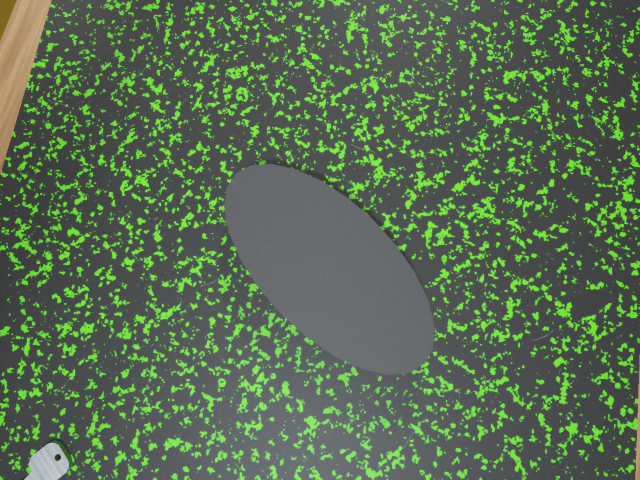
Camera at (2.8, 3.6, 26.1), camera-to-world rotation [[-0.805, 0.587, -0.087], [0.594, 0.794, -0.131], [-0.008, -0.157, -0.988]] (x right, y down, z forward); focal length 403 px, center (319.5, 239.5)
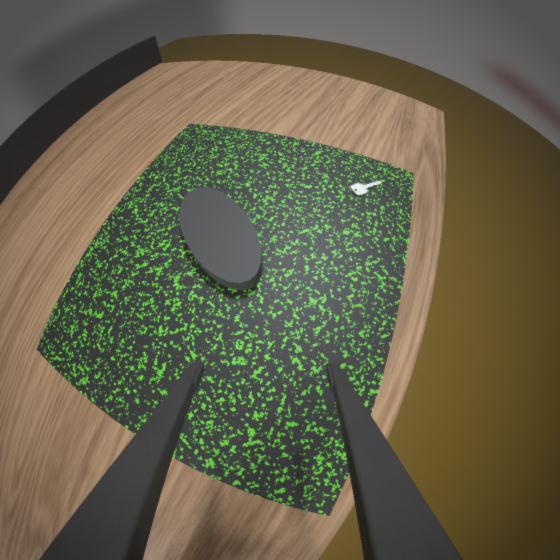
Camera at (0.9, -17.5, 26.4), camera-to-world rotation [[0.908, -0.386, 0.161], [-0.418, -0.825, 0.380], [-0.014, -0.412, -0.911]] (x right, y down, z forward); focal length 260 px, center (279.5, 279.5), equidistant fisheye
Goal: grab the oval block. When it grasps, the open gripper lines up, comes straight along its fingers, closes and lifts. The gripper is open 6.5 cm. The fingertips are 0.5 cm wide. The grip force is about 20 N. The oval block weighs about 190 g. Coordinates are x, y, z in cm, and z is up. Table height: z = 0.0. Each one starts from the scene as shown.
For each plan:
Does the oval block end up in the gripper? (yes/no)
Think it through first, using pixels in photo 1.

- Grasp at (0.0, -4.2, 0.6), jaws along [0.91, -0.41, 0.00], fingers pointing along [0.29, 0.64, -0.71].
Open fingertips: (238, 192) and (335, 172)
Their height above the table: 0.6 cm
Way in: a finger hits the oval block at (234, 183).
Answer: no

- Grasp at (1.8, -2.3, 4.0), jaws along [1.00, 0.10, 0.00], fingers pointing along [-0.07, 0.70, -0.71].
Open fingertips: (232, 246) and (318, 171)
Their height above the table: 4.0 cm
Way in: clear.
Between the pads: nothing. They close 2.4 cm short of it.
Answer: no
